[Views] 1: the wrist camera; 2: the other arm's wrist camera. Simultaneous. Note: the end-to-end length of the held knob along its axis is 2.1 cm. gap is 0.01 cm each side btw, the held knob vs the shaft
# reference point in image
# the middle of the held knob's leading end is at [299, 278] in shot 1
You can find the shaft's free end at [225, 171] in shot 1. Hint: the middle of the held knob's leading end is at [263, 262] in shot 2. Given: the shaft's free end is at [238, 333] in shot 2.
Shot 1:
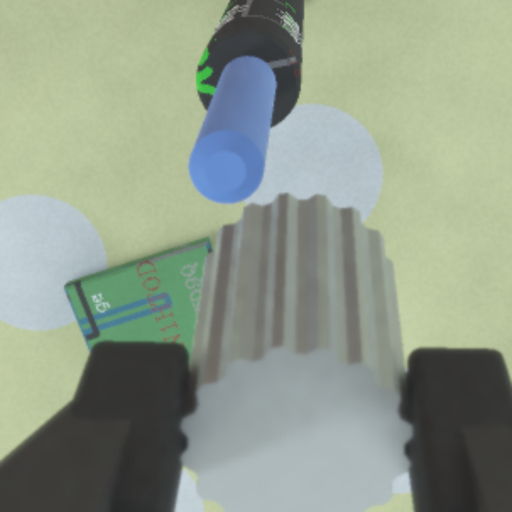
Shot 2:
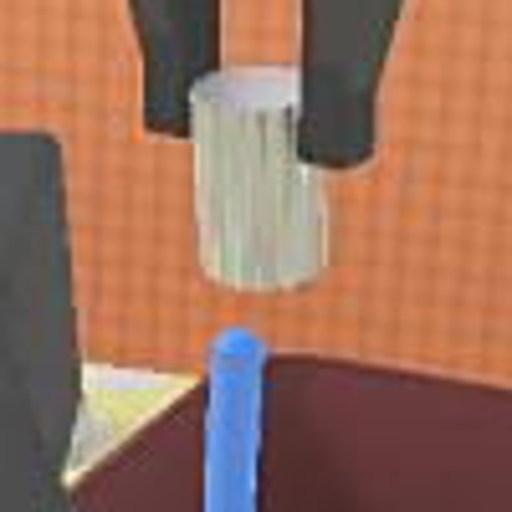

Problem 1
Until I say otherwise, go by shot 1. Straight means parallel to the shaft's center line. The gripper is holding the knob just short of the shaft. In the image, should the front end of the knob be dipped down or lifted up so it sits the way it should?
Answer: down

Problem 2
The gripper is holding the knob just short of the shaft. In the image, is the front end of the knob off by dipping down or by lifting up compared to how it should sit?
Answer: up

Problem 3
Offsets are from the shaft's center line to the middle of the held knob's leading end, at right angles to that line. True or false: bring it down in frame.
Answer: False

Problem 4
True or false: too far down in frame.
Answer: True
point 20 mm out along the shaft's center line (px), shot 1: [208, 238]
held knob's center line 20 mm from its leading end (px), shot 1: [296, 431]
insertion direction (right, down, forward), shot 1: [-0.03, -0.27, 0.96]
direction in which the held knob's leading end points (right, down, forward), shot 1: [-0.03, -0.45, 0.89]
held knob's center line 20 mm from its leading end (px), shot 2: [256, 100]
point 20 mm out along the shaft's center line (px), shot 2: [247, 174]
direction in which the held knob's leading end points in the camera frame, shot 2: [0.02, 0.88, 0.47]
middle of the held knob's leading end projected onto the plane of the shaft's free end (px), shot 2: [257, 356]
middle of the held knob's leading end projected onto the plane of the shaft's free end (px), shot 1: [300, 236]

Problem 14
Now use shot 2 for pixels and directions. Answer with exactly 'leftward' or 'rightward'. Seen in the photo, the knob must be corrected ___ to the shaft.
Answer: leftward
